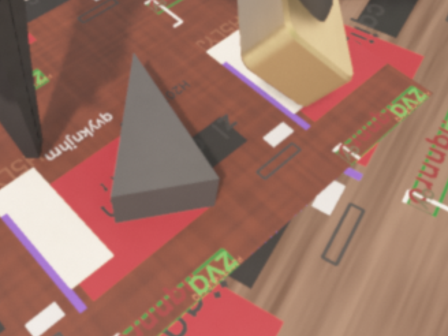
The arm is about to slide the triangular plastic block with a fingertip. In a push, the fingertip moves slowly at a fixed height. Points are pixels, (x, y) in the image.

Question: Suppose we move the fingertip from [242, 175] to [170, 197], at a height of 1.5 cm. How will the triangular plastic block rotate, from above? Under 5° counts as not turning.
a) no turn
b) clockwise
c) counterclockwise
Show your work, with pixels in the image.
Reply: In the image, it goes mostly left.
The center of mass is at [153, 153].
The push's line passes below the center of mass.
Pushing left, below the center of mass, turns it clockwise.
Answer: b
